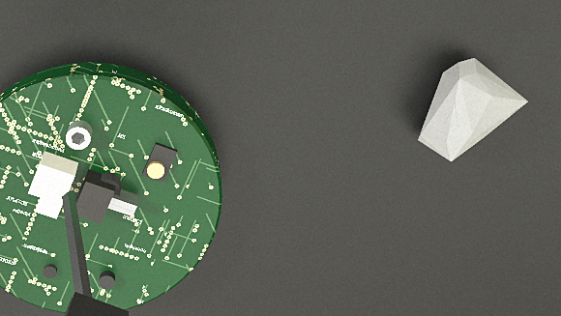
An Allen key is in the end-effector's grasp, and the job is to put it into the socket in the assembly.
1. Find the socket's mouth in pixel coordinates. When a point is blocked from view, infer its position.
(78, 138)
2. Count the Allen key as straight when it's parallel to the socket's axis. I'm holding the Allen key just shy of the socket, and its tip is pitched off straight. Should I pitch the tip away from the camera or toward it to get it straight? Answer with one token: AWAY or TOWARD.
TOWARD
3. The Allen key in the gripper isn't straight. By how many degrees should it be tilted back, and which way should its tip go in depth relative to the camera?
6°, tip toward the camera
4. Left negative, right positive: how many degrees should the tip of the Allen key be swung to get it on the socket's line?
9°
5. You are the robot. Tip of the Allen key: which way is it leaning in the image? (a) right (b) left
b
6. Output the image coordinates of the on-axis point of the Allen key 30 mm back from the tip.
(78, 263)
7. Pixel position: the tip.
(68, 198)
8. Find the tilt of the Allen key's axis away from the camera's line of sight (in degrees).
24°
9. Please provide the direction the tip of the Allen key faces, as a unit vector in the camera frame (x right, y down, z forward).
[-0.30, -0.22, 0.93]
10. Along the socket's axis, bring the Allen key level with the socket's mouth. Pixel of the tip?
(83, 140)
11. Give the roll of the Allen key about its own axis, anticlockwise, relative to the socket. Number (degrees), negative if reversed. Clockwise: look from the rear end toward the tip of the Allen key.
-2
